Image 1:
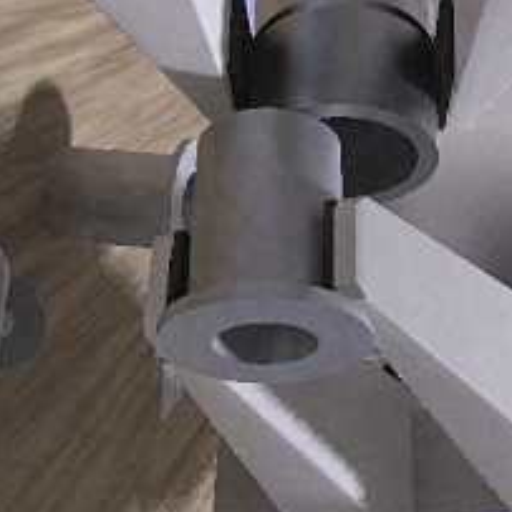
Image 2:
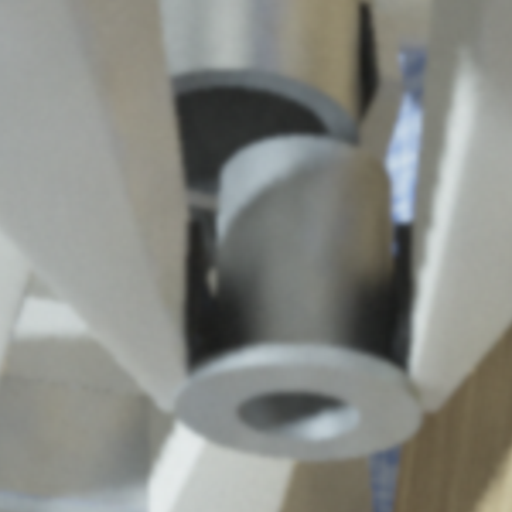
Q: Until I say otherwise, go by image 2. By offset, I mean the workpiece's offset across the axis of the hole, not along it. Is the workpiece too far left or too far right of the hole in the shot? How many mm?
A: Right, 8.1 mm
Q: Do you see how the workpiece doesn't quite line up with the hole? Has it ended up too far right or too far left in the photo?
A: It's ended up too far right.
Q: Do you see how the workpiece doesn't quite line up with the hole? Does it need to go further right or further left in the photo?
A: It needs to go further left.
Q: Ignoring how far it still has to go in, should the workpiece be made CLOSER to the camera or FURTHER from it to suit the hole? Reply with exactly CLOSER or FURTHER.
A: CLOSER
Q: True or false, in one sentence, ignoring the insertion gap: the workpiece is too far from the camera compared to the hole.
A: True, it is too far from the camera.
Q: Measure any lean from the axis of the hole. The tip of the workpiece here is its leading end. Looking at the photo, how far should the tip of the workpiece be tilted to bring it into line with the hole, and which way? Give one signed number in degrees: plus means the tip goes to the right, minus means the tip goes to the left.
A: -2°
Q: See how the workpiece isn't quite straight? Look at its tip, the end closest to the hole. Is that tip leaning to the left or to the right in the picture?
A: Right
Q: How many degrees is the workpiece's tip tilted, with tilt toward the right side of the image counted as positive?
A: 2°
